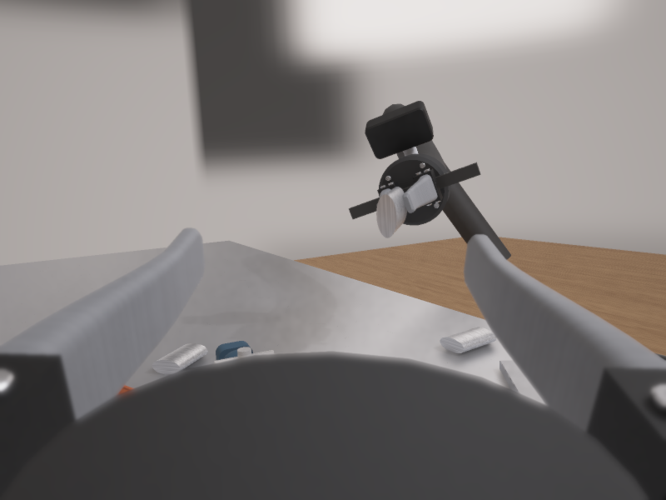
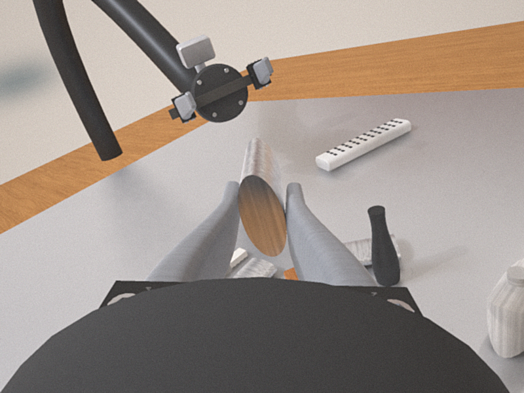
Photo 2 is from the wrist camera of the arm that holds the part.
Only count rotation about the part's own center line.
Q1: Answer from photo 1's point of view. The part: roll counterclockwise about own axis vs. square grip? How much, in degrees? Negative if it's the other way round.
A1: -17
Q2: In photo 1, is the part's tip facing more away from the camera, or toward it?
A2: toward
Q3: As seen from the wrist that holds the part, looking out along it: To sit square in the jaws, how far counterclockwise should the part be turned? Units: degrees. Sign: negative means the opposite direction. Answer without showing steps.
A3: -17
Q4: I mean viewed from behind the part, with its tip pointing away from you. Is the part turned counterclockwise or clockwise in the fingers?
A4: counterclockwise
